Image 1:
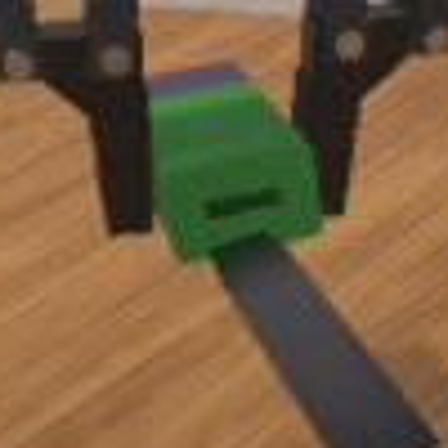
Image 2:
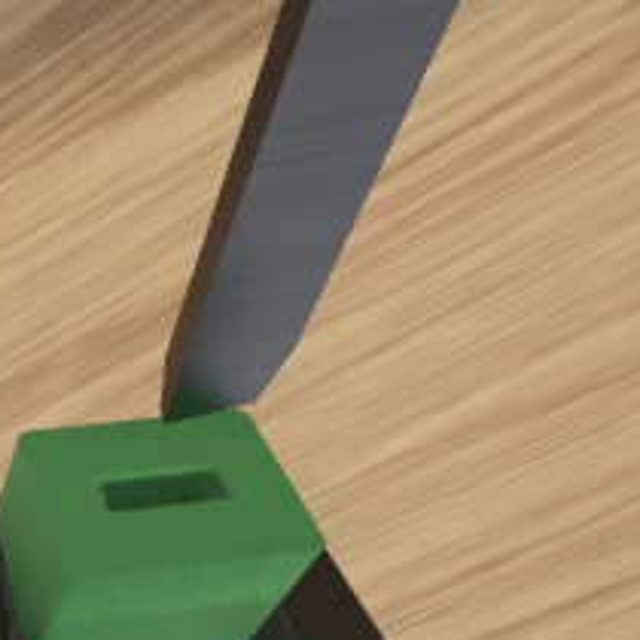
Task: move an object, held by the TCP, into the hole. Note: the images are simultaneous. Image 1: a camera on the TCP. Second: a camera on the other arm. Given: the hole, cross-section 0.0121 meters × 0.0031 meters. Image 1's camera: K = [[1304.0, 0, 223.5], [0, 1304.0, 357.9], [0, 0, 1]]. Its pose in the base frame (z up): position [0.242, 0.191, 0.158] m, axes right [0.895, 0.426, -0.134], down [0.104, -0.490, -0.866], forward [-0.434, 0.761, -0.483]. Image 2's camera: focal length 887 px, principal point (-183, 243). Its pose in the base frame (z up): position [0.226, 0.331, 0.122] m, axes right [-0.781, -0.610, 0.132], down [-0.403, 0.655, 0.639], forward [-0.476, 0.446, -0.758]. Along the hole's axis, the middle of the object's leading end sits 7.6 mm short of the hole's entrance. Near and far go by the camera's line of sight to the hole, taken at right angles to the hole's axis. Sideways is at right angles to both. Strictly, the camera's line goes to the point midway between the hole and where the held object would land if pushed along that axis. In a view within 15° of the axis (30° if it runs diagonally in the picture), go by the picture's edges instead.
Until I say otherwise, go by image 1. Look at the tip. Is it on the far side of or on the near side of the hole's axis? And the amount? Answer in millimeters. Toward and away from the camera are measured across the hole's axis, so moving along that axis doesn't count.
1.7 mm to the far side
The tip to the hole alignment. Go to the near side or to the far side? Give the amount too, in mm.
1.7 mm to the near side
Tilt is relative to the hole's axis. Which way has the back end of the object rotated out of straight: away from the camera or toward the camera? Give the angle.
Away from the camera, 3°
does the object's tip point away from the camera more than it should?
no
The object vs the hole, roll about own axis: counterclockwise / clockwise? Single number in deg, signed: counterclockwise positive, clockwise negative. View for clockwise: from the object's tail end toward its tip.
6
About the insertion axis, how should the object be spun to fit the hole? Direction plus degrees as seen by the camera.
CW 6°
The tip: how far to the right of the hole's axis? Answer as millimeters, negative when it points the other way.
-4.0
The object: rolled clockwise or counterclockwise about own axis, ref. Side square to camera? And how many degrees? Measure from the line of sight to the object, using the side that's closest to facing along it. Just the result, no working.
18° clockwise
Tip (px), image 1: (237, 242)
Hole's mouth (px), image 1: (244, 205)
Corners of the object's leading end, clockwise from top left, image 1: (209, 249), (263, 230), (265, 236), (210, 255)
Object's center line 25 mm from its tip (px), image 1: (282, 306)
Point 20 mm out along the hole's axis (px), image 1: (271, 247)
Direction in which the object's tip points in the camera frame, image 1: [-0.25, -0.44, 0.87]
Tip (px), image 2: (207, 408)
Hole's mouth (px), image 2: (165, 487)
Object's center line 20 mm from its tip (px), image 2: (273, 244)
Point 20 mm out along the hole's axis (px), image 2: (238, 348)
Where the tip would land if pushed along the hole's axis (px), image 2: (182, 456)
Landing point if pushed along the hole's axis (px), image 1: (228, 226)
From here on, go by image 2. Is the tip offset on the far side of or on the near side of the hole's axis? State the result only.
Far side
